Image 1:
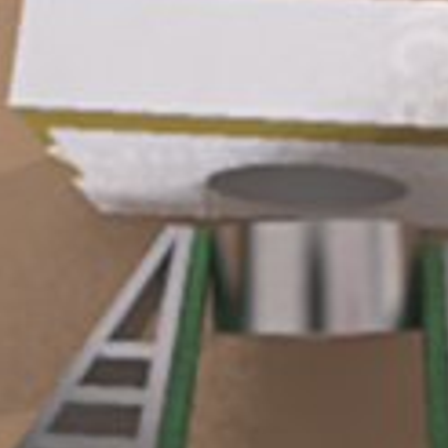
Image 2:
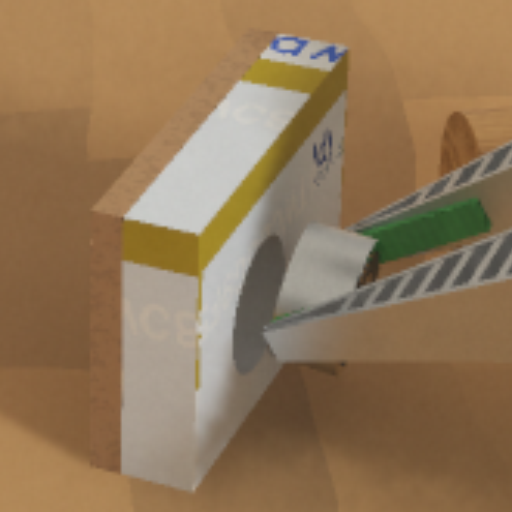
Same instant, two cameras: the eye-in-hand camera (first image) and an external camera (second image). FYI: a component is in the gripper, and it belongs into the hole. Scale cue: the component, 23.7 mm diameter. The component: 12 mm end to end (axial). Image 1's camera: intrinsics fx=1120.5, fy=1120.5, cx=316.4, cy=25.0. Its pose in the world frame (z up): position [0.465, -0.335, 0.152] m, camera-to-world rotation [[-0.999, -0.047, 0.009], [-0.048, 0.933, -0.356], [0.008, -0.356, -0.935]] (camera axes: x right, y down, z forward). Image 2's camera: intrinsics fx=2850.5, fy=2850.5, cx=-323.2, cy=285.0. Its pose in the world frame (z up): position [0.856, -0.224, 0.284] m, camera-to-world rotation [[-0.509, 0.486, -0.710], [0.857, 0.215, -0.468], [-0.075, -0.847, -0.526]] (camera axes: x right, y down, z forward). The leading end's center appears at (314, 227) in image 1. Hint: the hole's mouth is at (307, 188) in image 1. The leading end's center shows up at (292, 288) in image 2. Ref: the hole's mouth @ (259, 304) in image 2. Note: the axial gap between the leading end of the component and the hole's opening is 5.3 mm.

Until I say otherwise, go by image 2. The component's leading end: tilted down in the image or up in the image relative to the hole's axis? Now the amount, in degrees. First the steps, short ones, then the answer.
Leading end at (292, 288)
10 mm back along its center line: (350, 306)
If it were straight, that would be at (350, 301)
The difference has a component of 4.4 px down in the image
At about 6.03 px/mm, that's 4.4 / 6.03 = 0.7 mm
Its tail end leans asin(0.7 / 10) = 4° that way, so its leading end points up in the image
Answer: up, 4°
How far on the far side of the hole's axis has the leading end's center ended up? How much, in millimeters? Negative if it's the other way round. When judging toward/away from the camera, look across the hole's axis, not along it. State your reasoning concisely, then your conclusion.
Image 2: leading end at (292, 288), hole at (259, 304)
Image 1: leading end at (314, 227), hole at (307, 188)
Let g be the gap along the axis, d the offset away from image 2's camera, and s the offset downward in image 2
s ≈ -3.9 mm
In image 2 it looks 4.7 mm out along the axis: 0.96 g + 0.29 d = 4.7
In image 1 it looks 1.1 mm across the axis (right is positive): 0.84 d - 0.55 s = 1.1
Solving: g = 5.3 mm, d = -1.2 mm
Answer: -1.2
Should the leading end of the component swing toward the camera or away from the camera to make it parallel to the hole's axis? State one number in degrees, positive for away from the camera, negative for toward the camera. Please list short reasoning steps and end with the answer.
If it were straight, the component would be seen about 74° from end-on
It's seen about 81° from end-on
Its tail end leans 81 - 74 = 7° away from the camera, so its leading end points toward the camera
Answer: 7
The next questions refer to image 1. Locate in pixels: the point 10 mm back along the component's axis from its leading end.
(316, 317)
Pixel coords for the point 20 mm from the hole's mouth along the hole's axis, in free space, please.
(298, 363)
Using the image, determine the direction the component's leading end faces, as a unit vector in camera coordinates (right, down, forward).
[-0.02, -0.97, 0.23]
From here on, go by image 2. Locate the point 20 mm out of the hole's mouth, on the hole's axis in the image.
(374, 331)
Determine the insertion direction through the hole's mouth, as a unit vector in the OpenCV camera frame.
[-0.86, -0.21, 0.47]
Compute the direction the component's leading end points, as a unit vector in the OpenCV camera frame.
[-0.89, -0.29, 0.35]
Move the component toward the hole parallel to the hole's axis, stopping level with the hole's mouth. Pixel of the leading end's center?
(262, 281)
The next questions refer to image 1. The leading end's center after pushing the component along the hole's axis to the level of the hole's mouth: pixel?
(317, 181)
